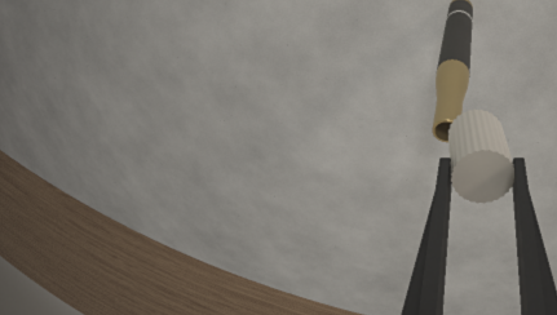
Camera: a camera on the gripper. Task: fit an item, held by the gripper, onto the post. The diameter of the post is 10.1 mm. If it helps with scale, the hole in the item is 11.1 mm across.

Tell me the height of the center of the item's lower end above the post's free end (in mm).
12.9 mm
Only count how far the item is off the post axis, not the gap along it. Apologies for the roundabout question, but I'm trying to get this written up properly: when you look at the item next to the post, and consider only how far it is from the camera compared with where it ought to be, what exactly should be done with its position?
Move it farther from the camera
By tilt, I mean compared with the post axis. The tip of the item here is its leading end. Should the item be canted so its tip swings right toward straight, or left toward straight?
Right
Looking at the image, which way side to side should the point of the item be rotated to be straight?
Right
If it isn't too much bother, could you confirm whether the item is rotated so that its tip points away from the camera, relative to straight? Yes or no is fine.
Yes
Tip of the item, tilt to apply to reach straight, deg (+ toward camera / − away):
10°
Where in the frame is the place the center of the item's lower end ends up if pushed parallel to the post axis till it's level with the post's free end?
(476, 110)
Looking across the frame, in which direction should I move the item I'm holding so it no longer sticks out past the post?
To the left.
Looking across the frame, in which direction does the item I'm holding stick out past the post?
To the right.
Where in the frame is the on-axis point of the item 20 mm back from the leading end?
(481, 168)
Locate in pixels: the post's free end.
(446, 131)
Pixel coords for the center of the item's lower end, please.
(475, 134)
